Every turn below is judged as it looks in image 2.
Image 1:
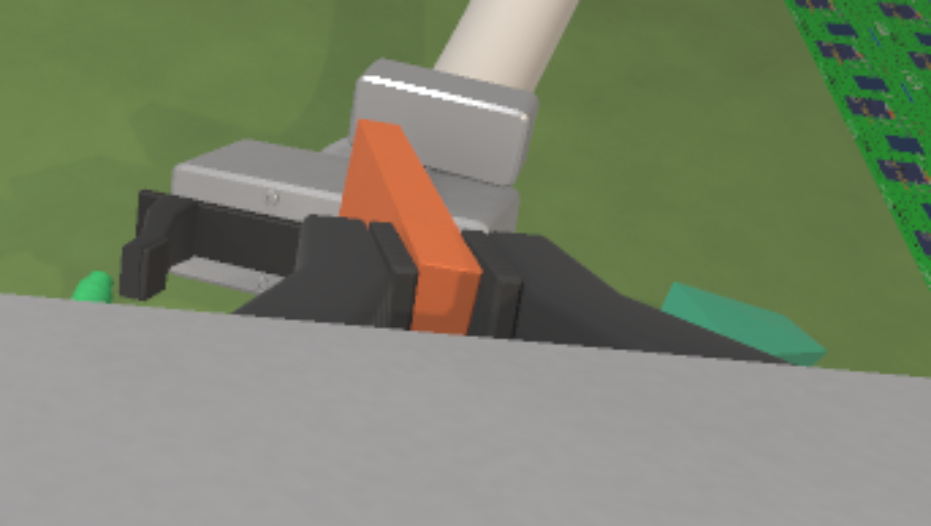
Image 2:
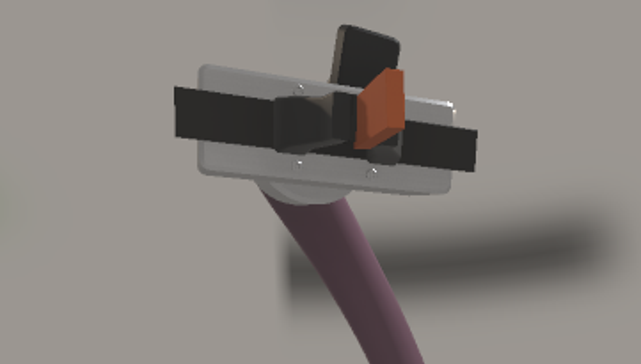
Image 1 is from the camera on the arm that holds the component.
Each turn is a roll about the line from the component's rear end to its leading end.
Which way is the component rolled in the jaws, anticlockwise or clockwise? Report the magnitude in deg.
Anticlockwise, 3.7 deg
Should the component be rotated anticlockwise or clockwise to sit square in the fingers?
Clockwise
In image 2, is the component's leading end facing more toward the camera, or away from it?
Toward
